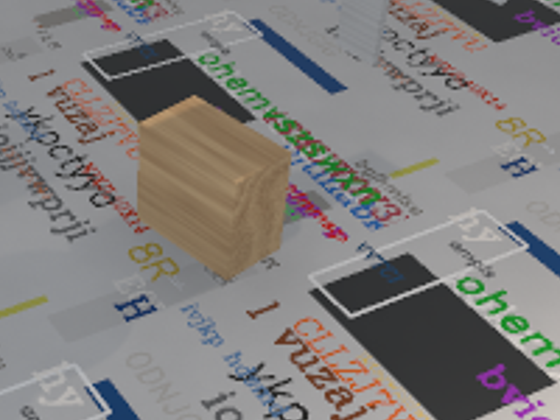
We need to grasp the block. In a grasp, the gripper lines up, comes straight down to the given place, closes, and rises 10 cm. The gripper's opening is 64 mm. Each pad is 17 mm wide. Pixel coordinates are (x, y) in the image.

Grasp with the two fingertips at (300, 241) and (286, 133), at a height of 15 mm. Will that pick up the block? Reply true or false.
false
